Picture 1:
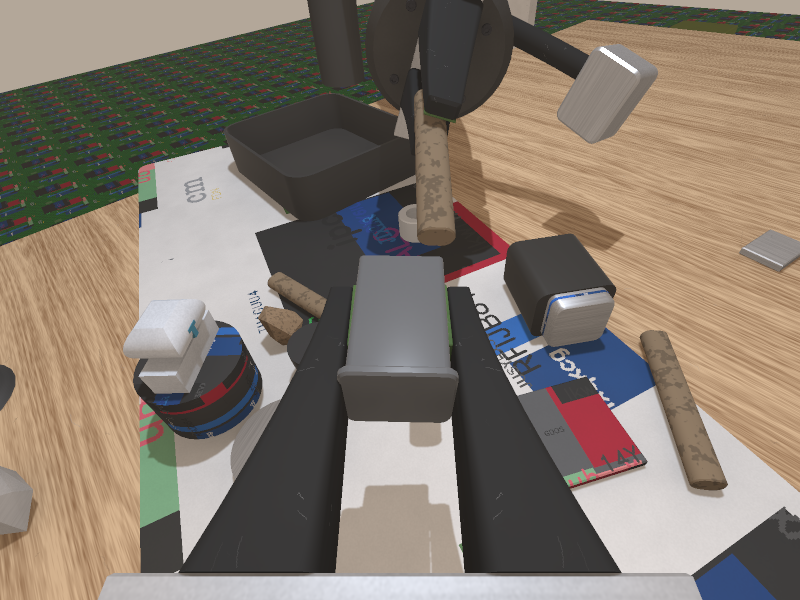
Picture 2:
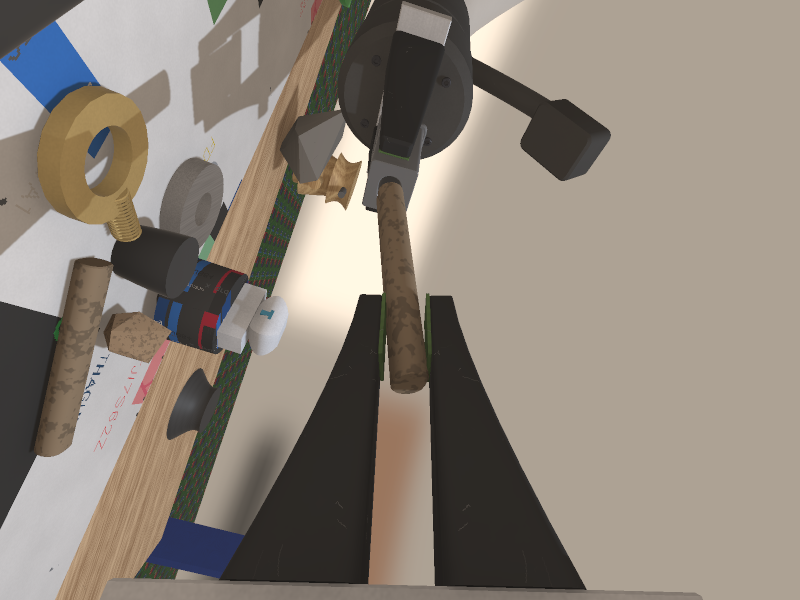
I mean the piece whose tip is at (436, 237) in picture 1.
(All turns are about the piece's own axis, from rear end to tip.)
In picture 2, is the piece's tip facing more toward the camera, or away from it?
away
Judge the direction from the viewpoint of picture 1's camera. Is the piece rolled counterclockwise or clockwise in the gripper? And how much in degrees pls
counterclockwise, 12.0°
